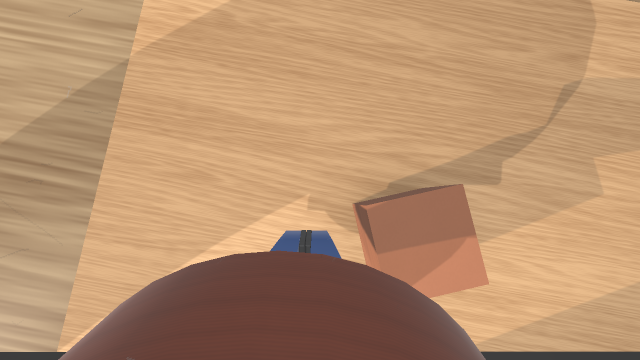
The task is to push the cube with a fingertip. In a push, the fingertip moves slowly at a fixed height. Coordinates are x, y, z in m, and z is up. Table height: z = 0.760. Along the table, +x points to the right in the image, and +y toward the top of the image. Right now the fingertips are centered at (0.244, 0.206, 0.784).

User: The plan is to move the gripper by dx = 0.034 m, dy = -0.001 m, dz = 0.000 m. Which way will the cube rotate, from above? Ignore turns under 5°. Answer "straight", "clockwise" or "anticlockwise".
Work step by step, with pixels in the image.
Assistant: The push goes from (306, 235) to (381, 237).
In the image, it goes mostly right.
The center of mass is at (408, 237).
The push's line passes through the center of mass.
Pushing right, through the center of mass, slides it with almost no turn.
Answer: straight

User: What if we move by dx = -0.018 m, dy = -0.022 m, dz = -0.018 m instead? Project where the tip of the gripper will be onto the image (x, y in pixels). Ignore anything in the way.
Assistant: (274, 273)

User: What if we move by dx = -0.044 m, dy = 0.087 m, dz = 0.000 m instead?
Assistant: (216, 53)

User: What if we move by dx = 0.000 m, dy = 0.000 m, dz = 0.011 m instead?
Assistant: (305, 239)
